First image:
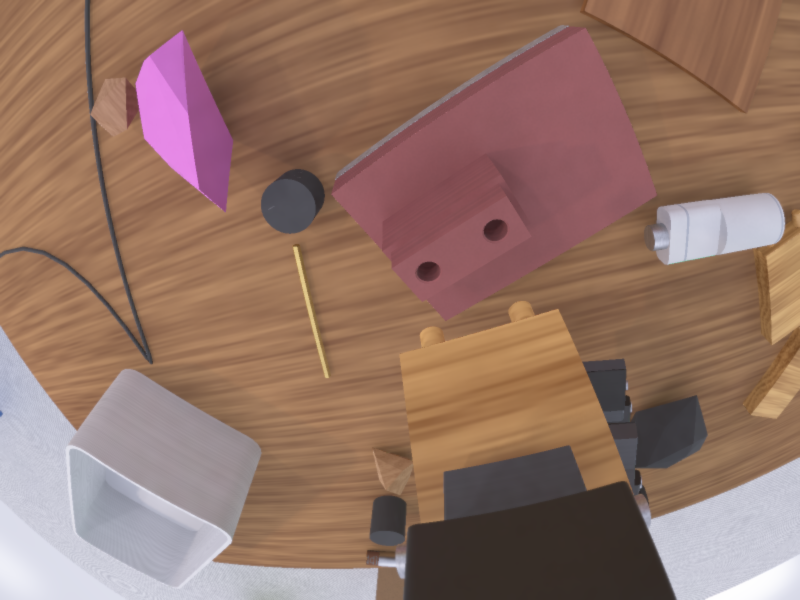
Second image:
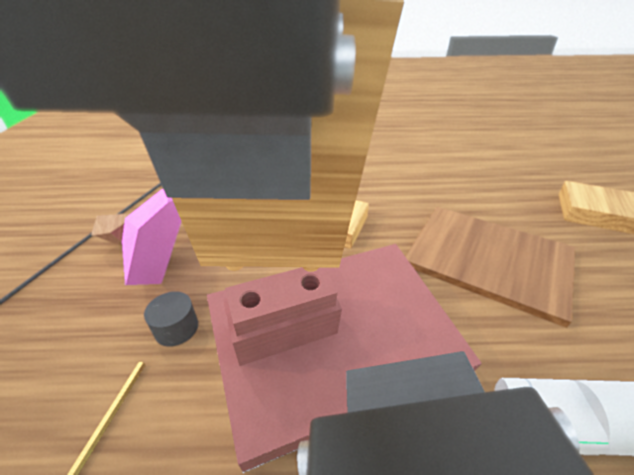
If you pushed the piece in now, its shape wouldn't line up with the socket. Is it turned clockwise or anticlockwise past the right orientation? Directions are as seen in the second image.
It's turned clockwise past it.
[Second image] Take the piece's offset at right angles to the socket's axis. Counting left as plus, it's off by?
2 mm
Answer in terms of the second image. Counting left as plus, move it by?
-2 mm
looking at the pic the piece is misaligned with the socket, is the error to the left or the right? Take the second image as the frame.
to the left
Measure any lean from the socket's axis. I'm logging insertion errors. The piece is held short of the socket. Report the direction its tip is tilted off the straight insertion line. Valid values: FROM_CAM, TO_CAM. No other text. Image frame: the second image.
FROM_CAM
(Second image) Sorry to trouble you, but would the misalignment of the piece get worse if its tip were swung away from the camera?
Yes
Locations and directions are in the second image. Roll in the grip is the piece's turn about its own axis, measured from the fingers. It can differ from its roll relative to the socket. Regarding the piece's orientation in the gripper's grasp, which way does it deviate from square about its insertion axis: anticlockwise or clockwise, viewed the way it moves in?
Anticlockwise
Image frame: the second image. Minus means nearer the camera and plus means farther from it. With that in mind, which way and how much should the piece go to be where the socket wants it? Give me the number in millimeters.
+6 mm
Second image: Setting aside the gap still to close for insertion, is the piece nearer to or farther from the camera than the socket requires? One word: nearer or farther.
nearer
